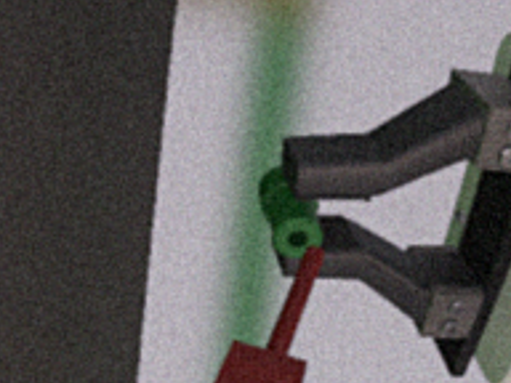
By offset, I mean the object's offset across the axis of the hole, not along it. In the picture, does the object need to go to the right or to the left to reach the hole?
It needs to go to the left.

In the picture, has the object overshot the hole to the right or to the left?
It has overshot to the right.

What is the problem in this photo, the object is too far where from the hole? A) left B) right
B

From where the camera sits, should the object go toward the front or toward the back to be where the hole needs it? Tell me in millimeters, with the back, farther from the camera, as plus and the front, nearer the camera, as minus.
+9.7 mm

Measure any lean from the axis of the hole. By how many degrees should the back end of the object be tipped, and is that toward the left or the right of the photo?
20.5°, toward the right.

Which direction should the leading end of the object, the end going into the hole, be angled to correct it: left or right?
left

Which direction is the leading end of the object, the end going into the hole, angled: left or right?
right
